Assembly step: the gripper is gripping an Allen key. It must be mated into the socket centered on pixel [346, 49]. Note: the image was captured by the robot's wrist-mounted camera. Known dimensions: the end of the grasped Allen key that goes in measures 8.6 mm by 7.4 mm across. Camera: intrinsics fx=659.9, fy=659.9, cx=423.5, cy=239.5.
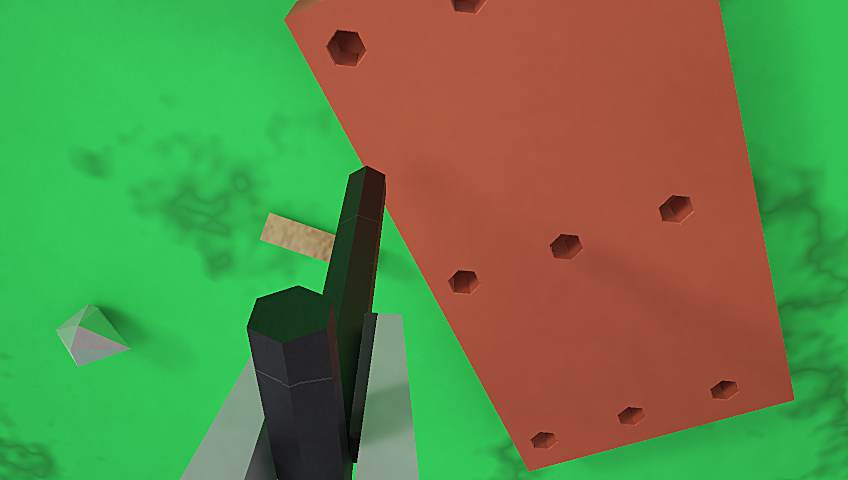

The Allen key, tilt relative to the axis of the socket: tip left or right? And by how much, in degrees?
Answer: 0.2° right
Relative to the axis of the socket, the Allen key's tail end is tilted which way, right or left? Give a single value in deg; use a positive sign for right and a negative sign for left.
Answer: -0.2
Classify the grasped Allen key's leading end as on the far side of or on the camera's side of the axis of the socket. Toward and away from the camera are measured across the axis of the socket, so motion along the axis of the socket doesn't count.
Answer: Far side
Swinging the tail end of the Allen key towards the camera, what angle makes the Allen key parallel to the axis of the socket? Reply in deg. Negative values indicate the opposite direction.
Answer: 0.5
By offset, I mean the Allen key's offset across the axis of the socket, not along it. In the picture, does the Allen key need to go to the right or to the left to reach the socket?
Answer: It needs to go to the left.
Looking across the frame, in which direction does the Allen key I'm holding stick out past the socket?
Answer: To the right.
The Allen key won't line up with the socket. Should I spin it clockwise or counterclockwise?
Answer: Spin it 23.3° counterclockwise.
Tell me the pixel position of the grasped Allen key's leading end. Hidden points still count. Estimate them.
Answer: [368, 182]
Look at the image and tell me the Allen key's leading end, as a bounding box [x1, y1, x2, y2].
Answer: [352, 167, 383, 197]
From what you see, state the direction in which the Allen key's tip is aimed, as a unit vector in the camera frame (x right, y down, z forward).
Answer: [0.01, -0.55, 0.83]
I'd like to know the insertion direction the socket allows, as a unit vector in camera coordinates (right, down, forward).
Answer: [0.01, -0.54, 0.84]
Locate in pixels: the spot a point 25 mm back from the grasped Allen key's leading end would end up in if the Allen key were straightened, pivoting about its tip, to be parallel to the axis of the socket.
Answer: [357, 249]
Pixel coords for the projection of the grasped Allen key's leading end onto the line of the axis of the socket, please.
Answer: [331, 93]
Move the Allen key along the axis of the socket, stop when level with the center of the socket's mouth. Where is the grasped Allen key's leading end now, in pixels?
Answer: [377, 127]
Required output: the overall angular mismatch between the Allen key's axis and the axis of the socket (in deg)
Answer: 0.6
